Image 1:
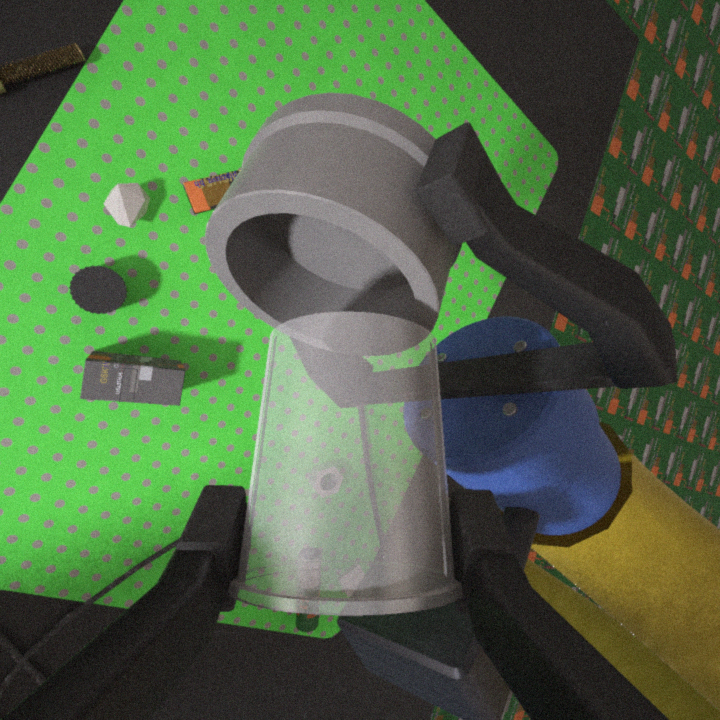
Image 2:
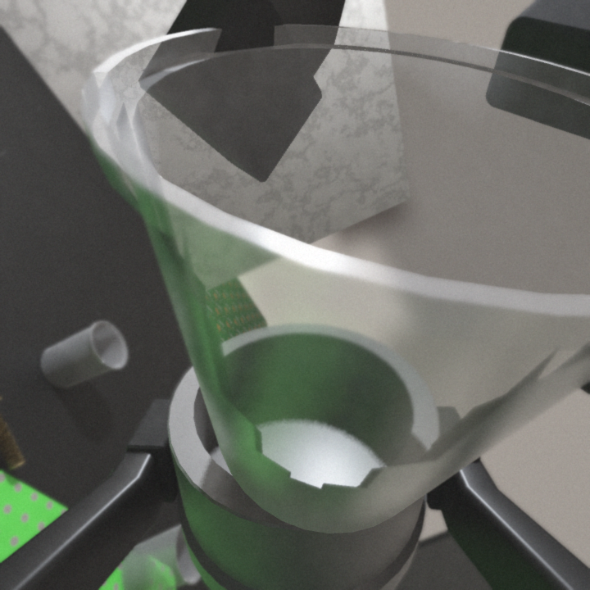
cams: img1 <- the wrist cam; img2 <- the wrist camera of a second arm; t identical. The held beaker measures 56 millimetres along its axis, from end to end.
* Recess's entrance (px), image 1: (319, 291)
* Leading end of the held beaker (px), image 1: (353, 345)
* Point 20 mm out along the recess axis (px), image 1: (291, 357)
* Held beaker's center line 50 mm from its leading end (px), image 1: (347, 558)
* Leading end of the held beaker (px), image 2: (326, 404)
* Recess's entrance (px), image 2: (303, 392)
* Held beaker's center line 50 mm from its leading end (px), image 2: (397, 153)
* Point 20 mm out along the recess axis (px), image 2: (305, 321)
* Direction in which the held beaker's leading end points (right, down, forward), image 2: [-0.08, 0.70, 0.71]
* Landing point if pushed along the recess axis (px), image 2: (324, 436)
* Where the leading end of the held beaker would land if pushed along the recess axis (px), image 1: (363, 317)
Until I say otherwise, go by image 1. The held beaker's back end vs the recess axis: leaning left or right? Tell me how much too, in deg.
Right, 17°
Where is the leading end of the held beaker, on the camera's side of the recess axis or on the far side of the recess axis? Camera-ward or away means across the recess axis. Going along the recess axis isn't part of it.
Far side
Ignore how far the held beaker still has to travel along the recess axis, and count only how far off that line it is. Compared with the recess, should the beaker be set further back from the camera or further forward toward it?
Further forward
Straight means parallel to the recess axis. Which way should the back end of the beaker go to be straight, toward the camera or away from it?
Toward the camera, by 7°.
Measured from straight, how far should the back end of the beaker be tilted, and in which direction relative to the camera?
7°, toward the camera
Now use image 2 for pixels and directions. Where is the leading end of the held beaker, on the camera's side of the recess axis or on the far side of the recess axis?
Camera's side
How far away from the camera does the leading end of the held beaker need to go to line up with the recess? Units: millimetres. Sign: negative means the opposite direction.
12
